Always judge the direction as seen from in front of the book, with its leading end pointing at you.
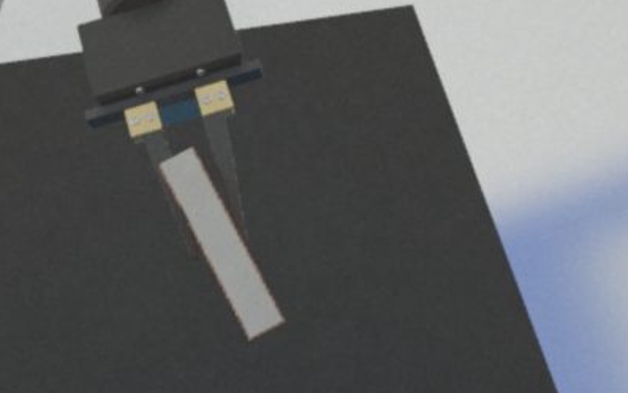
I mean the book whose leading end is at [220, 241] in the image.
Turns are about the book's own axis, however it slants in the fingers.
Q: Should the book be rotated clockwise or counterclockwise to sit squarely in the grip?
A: clockwise
